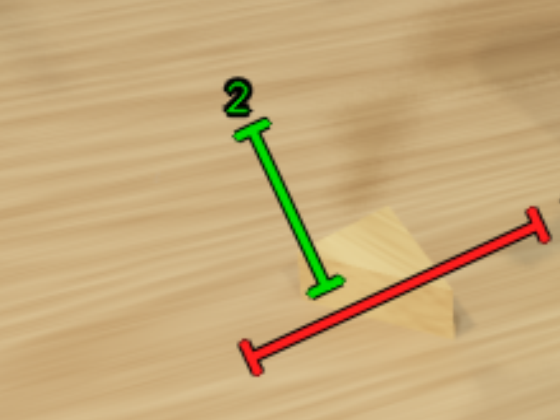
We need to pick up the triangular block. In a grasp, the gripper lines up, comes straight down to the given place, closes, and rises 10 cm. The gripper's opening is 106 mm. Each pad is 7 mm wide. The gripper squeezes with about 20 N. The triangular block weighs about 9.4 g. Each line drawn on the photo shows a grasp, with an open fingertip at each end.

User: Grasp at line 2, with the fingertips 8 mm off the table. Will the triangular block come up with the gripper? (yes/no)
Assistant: no
